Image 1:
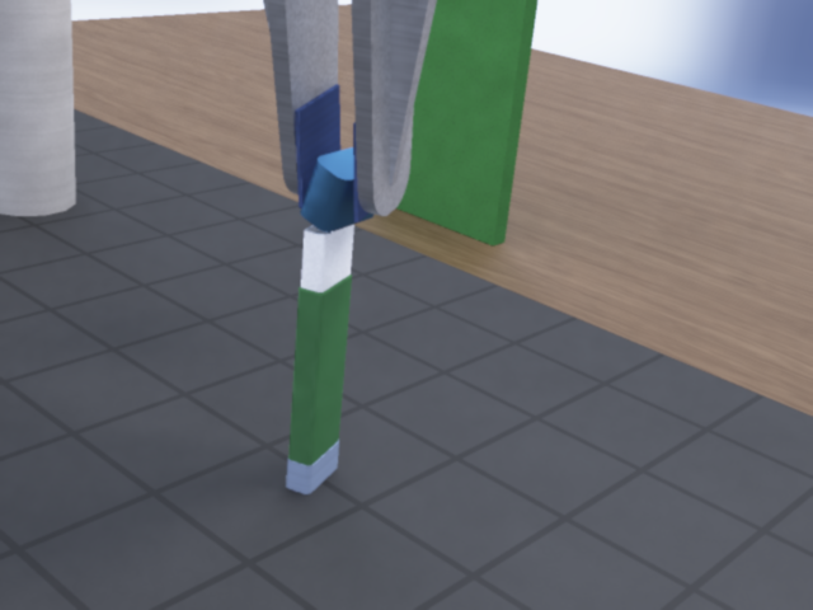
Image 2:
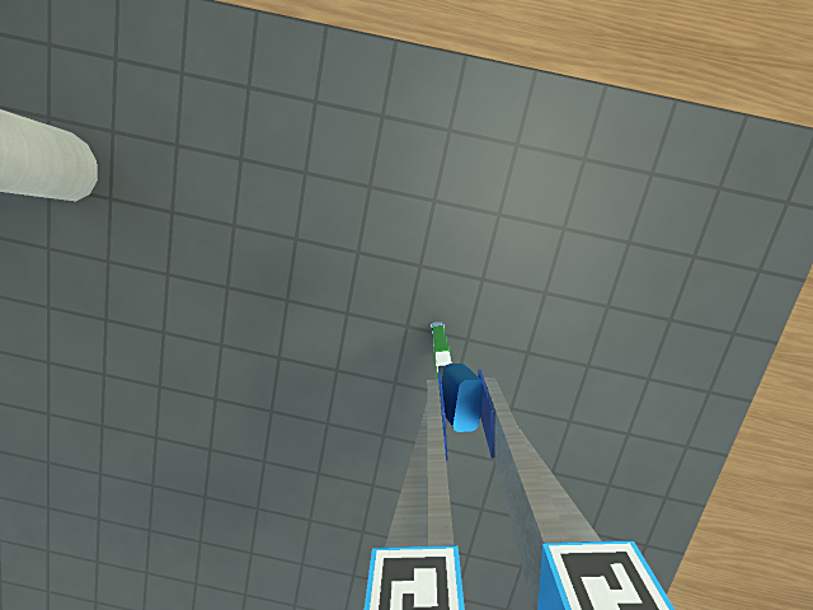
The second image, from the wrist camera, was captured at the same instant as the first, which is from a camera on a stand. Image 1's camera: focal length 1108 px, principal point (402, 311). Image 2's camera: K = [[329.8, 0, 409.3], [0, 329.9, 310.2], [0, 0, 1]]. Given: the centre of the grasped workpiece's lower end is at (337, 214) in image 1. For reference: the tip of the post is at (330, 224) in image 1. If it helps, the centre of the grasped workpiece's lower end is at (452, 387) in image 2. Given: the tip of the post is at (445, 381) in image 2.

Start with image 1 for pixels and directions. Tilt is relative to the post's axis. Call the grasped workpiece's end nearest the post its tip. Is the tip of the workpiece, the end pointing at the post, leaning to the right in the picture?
No

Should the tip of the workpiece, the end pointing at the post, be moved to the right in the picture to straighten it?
Yes

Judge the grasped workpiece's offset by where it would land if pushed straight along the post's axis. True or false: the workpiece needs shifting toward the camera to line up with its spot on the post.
False

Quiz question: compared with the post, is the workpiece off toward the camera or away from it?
Toward it

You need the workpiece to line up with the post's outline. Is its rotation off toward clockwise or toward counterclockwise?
It's off toward clockwise.

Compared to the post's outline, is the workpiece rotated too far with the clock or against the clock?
with

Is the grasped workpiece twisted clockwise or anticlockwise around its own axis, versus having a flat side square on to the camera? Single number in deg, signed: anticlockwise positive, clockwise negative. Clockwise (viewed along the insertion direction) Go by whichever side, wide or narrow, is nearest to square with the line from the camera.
-33

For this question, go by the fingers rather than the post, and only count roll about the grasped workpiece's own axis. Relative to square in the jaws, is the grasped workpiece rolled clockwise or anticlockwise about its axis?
clockwise

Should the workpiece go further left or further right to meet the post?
left

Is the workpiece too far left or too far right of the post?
right

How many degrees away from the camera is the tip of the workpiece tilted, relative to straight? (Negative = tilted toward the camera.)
13°

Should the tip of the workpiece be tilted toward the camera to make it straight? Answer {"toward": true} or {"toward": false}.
{"toward": true}
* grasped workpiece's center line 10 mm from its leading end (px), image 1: (348, 183)
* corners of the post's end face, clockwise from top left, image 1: (302, 230), (334, 213), (356, 218), (325, 236)
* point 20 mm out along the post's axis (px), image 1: (335, 152)
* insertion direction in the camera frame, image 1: [-0.09, 0.91, 0.40]
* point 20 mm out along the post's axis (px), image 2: (449, 402)
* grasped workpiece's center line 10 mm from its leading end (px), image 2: (462, 398)
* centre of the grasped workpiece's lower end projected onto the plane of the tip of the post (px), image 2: (451, 383)
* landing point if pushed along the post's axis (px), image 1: (336, 227)
